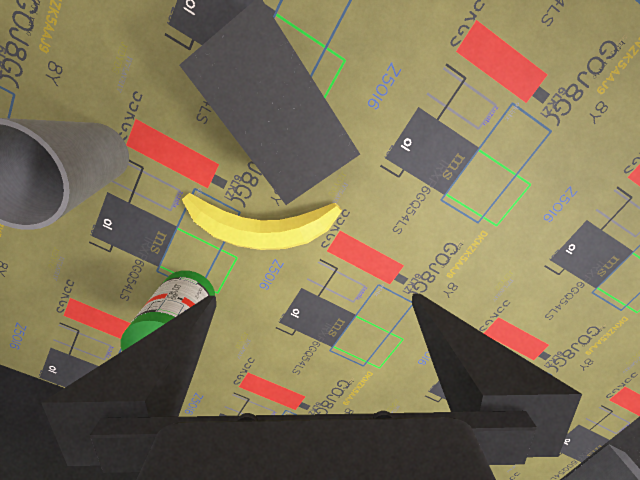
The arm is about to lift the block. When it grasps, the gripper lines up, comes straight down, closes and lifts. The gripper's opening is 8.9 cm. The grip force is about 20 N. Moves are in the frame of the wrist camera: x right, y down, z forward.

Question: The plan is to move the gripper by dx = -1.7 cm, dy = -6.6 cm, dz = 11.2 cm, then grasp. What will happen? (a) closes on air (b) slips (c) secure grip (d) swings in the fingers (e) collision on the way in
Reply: b

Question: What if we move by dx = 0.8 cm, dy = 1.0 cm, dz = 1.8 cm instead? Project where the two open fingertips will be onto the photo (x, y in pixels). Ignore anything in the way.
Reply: (243, 313) and (419, 311)

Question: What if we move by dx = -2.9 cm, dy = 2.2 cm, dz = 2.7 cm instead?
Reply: (175, 333) and (344, 330)

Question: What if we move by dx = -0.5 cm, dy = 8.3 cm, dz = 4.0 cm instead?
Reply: (228, 435) and (385, 432)

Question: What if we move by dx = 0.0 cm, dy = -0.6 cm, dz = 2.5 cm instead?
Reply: (230, 280) and (400, 279)

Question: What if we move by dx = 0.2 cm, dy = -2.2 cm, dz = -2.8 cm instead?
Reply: (199, 255) and (436, 252)

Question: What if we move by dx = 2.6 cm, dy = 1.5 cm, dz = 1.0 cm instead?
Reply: (276, 328) and (460, 325)

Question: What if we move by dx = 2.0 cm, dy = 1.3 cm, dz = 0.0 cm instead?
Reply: (259, 329) and (455, 327)

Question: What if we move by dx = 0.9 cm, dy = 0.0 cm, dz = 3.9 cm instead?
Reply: (252, 288) and (410, 286)
